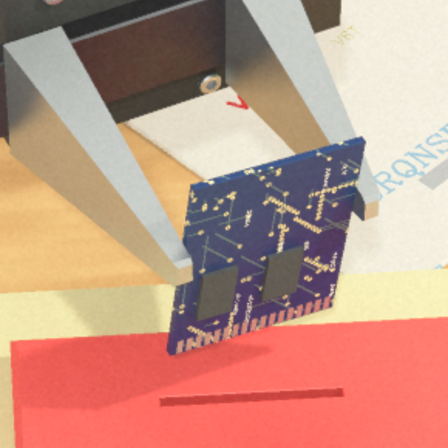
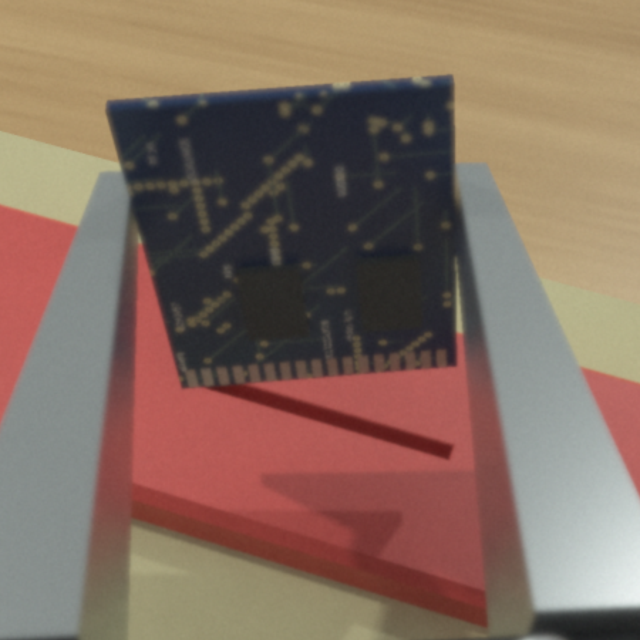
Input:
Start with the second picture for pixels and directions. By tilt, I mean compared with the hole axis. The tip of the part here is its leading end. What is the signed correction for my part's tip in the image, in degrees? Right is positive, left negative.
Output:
-4.7°
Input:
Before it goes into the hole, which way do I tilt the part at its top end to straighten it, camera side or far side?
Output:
Camera side
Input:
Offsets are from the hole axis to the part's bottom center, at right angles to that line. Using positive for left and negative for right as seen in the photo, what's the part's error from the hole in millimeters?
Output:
+1 mm
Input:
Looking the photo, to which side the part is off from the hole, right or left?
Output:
Left
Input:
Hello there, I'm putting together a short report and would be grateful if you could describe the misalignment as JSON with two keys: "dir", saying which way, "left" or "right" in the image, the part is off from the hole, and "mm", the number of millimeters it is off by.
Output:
{"dir": "left", "mm": 1}
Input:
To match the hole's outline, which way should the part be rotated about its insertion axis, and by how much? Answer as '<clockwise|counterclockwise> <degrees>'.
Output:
clockwise 21.3
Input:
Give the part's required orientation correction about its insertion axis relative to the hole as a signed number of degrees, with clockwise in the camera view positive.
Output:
21.3°
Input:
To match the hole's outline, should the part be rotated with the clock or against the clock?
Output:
with
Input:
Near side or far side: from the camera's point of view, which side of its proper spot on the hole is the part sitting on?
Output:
Near side
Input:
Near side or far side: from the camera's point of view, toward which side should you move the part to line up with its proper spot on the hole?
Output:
Far side
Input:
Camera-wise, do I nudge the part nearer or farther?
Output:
farther
